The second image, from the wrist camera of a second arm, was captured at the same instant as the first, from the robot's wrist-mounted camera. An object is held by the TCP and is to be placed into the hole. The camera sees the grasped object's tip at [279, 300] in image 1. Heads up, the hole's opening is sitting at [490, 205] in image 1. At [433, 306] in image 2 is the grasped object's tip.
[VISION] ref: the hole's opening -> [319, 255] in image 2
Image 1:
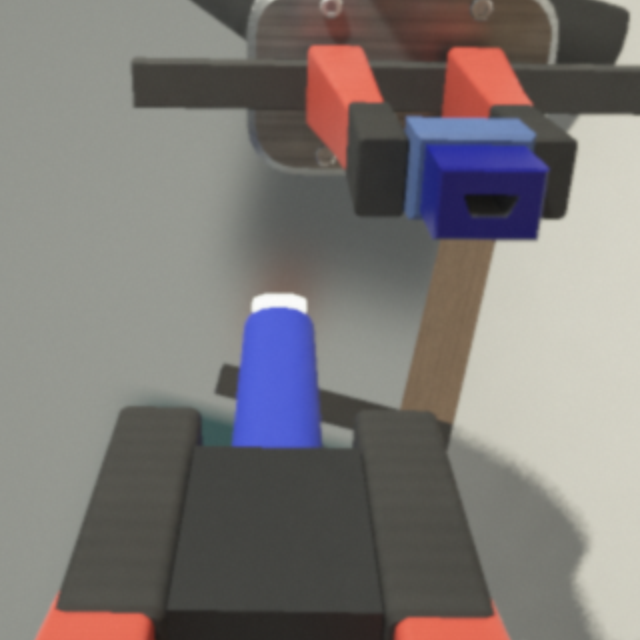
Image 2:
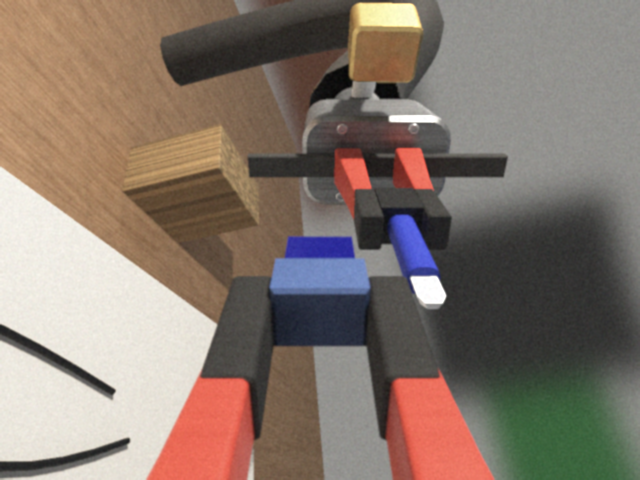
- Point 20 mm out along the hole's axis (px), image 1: [529, 261]
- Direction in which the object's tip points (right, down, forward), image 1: [0.01, -0.43, 0.90]
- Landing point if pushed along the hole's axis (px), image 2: [433, 306]

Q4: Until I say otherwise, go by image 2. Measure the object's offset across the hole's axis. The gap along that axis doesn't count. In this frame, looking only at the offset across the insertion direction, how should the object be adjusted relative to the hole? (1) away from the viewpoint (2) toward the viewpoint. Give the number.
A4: 2

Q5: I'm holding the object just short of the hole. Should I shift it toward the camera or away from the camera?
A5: I should shift it toward the camera.
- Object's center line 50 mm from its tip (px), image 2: [399, 221]
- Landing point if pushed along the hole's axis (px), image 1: [279, 300]
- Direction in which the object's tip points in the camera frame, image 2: [0.00, 0.45, -0.89]

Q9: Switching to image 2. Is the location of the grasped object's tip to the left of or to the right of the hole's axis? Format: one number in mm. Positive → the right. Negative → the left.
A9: +23.3

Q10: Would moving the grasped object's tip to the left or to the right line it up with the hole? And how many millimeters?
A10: Left, 23.3 mm
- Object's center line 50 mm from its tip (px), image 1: [276, 539]
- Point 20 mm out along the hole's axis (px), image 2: [319, 219]

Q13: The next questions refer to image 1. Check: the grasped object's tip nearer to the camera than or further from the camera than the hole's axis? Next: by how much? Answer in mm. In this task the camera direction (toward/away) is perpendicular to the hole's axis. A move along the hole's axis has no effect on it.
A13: Further, 4.6 mm

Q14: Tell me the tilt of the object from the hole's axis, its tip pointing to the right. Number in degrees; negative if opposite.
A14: 0.0
